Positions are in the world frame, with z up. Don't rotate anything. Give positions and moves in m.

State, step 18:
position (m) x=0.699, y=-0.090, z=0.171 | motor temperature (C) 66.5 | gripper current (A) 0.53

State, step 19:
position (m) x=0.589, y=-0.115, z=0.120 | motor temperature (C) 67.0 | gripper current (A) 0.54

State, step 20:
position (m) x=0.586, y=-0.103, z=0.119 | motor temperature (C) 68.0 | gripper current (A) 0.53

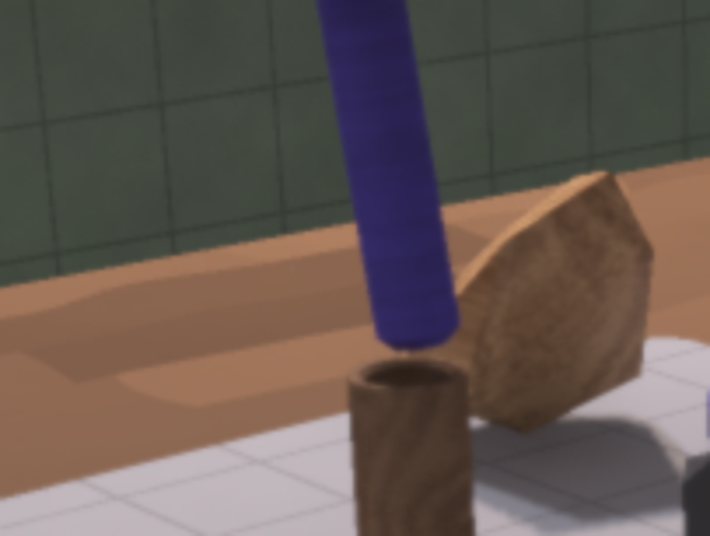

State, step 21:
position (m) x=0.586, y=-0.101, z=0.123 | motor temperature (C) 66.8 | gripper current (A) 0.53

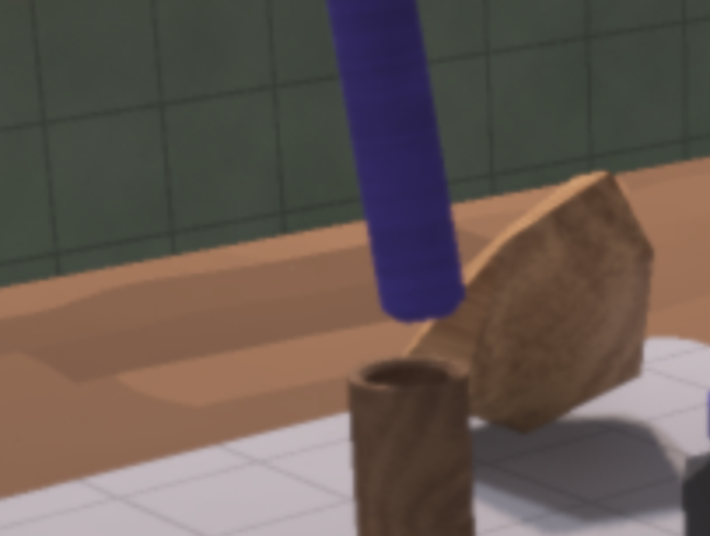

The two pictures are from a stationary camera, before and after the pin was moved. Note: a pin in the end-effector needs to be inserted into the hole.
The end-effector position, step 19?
x=0.589, y=-0.115, z=0.120
